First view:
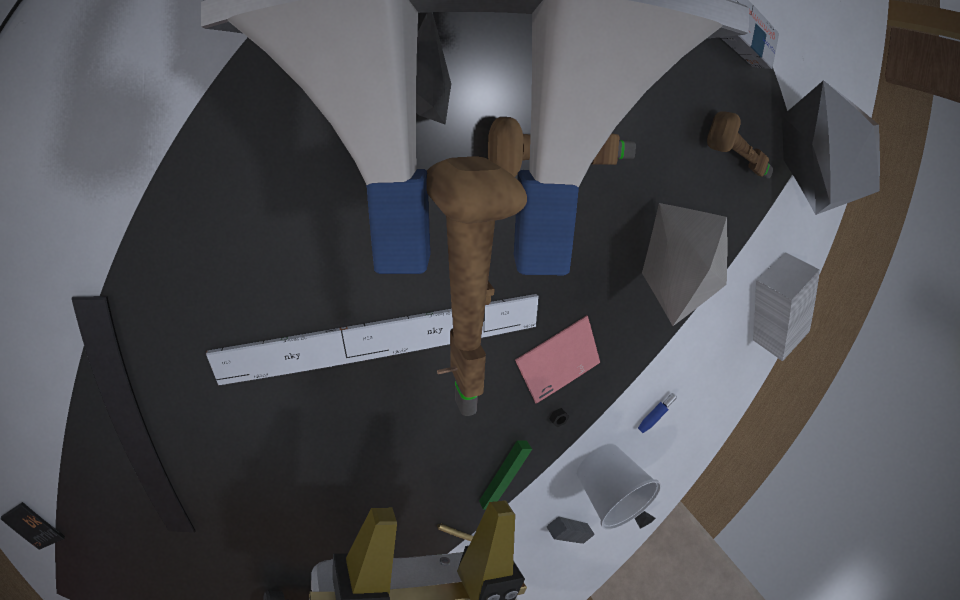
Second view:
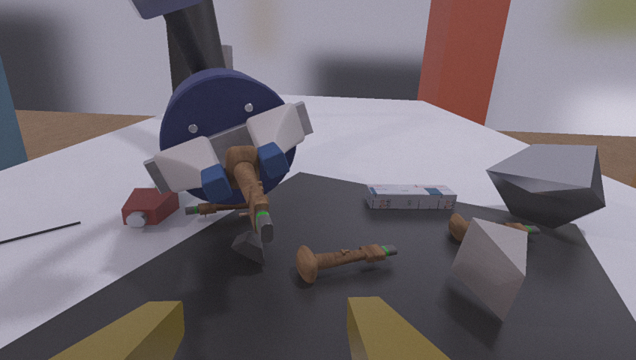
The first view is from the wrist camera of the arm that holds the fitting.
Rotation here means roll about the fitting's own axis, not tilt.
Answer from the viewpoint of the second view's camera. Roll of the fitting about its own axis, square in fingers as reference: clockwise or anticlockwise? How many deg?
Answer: 20.0 degrees clockwise

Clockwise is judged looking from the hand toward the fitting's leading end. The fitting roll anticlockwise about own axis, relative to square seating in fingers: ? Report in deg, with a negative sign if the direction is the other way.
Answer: +20.0

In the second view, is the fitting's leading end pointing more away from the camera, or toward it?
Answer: toward
